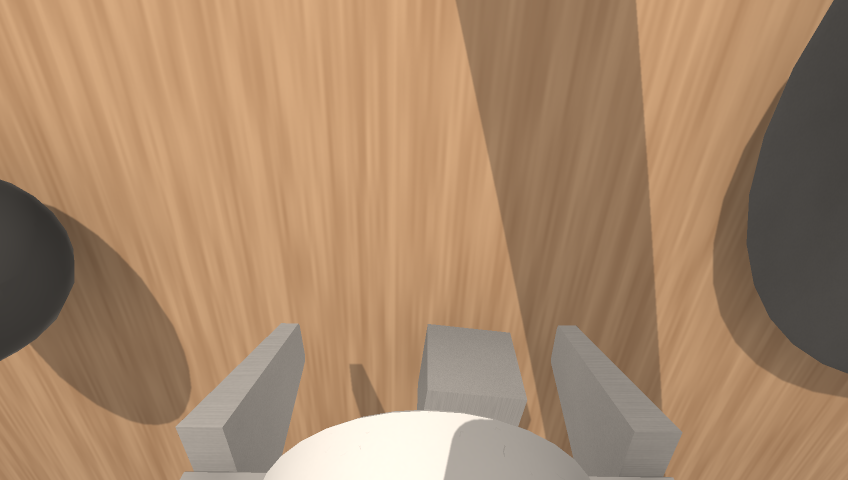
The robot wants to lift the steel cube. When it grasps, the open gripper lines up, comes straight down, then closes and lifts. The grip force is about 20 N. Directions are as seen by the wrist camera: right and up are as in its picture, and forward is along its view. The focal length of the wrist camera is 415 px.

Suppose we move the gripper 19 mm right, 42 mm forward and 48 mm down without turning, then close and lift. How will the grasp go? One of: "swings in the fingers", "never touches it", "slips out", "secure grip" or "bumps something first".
secure grip

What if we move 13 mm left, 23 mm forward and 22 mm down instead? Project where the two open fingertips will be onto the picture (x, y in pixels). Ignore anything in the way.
(286, 379) and (504, 381)

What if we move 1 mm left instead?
(298, 341) and (549, 343)
